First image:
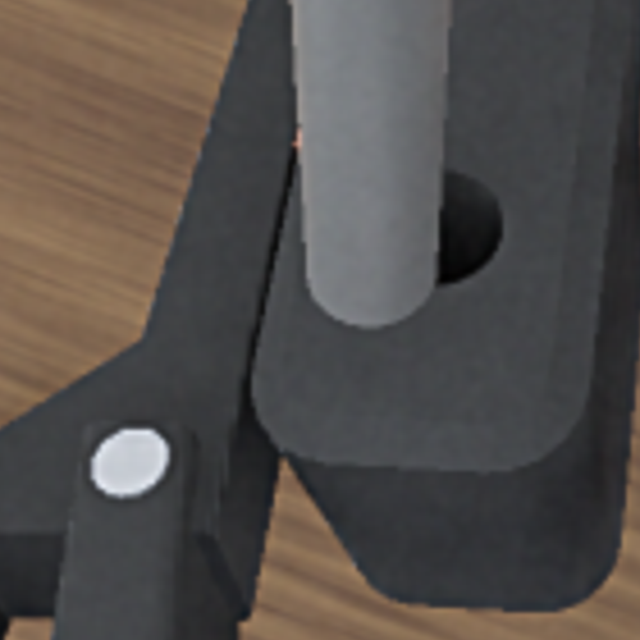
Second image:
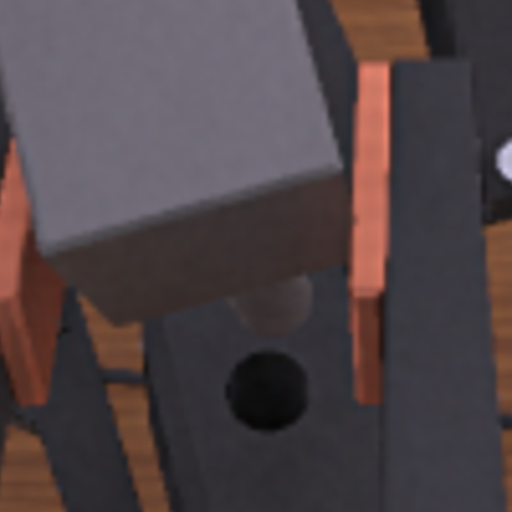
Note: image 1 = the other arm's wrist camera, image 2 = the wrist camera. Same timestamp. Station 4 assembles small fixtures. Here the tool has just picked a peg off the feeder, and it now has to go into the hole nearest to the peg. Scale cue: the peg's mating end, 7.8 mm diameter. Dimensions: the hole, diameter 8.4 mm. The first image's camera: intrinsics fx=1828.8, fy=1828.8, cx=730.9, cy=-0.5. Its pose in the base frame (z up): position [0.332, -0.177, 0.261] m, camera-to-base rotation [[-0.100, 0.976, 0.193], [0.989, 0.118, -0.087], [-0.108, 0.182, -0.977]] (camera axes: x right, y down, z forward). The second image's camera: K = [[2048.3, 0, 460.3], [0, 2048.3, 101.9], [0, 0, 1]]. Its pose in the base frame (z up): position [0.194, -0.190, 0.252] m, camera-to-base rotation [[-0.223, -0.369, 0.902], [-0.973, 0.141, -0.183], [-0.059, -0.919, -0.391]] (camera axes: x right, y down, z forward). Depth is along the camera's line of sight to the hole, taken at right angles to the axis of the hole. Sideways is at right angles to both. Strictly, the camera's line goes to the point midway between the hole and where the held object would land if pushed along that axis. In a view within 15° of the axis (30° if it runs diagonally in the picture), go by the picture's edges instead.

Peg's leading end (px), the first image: [372, 269]
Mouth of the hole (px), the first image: [440, 227]
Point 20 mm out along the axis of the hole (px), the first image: [390, 76]
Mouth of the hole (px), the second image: [268, 391]
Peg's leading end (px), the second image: [273, 298]
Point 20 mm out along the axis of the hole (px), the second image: [273, 328]
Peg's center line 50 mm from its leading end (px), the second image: [211, 177]
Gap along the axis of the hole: 8.0 mm
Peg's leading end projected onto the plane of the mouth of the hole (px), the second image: [271, 323]
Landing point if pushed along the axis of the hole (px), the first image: [393, 320]
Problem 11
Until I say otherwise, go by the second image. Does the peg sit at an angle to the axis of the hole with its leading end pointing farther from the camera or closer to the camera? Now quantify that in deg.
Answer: Farther, 9 deg
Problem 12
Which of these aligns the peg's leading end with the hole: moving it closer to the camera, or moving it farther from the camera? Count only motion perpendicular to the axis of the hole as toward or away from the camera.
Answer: Closer
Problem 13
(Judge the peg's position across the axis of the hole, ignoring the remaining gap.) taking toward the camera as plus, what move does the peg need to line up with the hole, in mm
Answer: +7.0 mm
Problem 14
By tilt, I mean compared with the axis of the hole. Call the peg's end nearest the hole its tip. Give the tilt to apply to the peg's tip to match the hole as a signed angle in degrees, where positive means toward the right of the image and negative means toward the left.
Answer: -6°
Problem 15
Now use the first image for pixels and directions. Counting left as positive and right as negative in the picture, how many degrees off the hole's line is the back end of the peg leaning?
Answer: -11°
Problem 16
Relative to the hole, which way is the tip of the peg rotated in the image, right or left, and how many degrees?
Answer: Left, 11 degrees
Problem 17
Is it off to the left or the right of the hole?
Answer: left
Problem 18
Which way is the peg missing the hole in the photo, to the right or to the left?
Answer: It's missing it to the left.
